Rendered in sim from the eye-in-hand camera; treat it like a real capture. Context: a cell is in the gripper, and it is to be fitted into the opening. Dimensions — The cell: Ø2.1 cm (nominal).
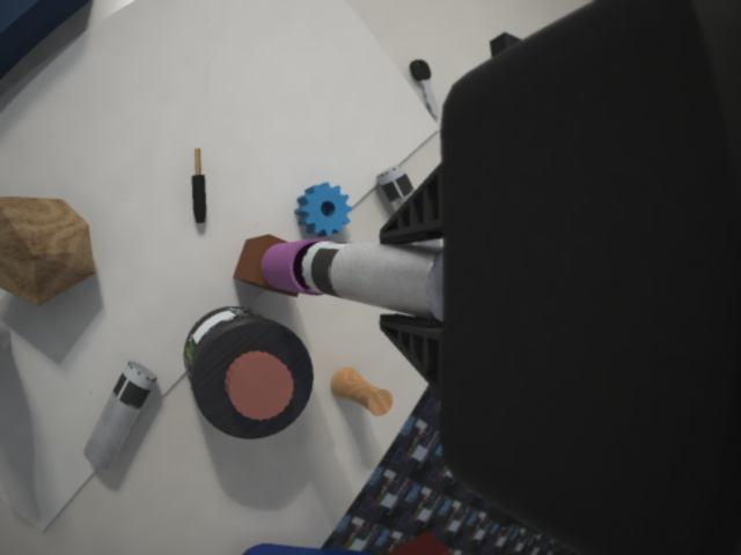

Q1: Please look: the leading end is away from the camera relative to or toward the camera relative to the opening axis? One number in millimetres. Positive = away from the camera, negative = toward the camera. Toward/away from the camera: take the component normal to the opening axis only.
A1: -0.3
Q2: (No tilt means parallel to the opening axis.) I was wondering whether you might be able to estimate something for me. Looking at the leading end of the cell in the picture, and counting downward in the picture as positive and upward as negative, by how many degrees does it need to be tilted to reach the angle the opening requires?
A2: +3°
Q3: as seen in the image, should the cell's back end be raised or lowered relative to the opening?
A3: it should be raised.
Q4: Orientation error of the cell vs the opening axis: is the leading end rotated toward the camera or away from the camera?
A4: toward
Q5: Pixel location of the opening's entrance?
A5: [316, 267]
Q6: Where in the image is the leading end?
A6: [324, 267]
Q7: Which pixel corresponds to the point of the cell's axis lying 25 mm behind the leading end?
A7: [359, 272]
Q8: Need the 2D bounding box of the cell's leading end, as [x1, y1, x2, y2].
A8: [301, 241, 346, 293]
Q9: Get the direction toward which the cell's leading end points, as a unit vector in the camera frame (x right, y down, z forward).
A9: [-0.59, -0.09, 0.80]
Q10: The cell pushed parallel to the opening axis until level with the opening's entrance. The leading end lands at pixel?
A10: [316, 267]
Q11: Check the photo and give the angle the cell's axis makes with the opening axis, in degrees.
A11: 8
